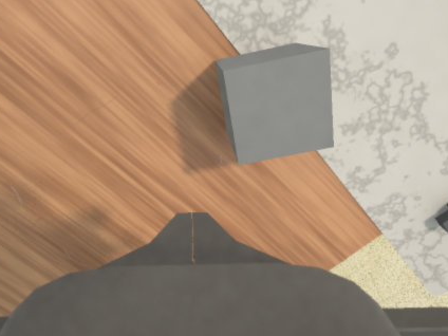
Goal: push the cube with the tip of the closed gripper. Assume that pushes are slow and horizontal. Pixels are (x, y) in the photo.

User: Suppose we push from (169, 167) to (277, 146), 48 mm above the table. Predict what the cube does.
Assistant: It slides, and turns counterclockwise by about 35° (seen from above).
